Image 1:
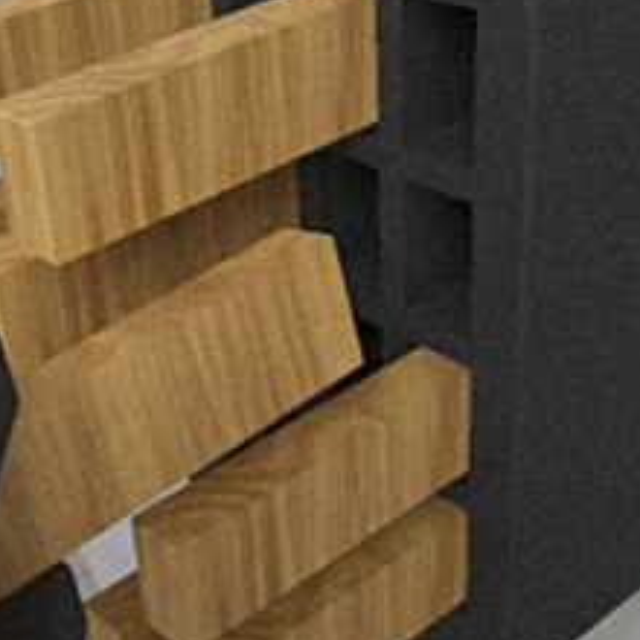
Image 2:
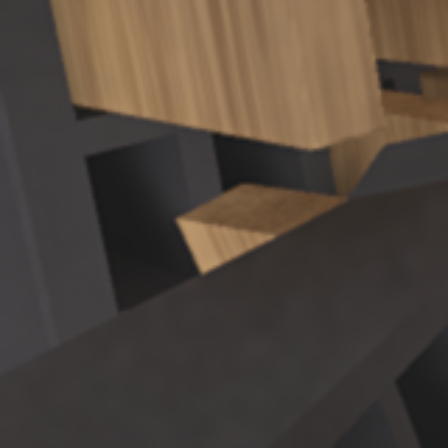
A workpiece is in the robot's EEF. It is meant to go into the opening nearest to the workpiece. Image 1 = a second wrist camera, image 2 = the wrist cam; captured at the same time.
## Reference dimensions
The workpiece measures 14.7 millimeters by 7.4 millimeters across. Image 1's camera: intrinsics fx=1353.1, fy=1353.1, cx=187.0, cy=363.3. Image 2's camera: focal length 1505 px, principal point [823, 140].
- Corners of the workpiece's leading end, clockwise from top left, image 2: [175, 218], [241, 183], [296, 309], [234, 346]
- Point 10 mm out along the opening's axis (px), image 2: [194, 235]
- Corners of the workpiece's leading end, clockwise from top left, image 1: [286, 226], [334, 234], [365, 361], [318, 348]
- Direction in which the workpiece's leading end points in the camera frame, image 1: [0.76, -0.46, 0.46]
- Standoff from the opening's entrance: 16.3 mm
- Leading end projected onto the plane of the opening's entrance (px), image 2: [160, 242]
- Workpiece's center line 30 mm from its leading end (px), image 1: [100, 430]
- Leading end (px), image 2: [237, 265]

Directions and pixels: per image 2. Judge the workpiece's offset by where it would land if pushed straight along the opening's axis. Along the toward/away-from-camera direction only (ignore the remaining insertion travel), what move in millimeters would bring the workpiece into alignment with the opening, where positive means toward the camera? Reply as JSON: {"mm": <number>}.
{"mm": 2.1}

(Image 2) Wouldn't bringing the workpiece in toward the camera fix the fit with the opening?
Yes
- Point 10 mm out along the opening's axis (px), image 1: [374, 294]
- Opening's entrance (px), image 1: [437, 260]

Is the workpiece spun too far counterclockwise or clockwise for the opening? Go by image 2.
Counterclockwise

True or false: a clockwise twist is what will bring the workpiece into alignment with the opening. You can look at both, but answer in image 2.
True
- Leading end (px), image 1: [325, 294]
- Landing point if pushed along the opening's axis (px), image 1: [431, 238]

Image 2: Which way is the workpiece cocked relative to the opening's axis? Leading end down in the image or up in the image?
Down

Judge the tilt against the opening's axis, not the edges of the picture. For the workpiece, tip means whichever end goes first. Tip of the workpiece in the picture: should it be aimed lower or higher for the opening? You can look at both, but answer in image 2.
higher
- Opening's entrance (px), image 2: [147, 222]

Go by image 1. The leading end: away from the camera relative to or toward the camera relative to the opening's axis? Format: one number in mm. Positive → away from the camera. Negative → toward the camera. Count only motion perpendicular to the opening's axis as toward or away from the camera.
-0.9

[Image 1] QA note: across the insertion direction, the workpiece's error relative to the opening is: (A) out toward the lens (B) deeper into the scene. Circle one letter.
A

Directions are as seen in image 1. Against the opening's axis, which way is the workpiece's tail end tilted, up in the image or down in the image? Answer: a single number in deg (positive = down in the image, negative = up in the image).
+3

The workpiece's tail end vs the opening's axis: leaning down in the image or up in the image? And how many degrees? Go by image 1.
Down, 3 deg
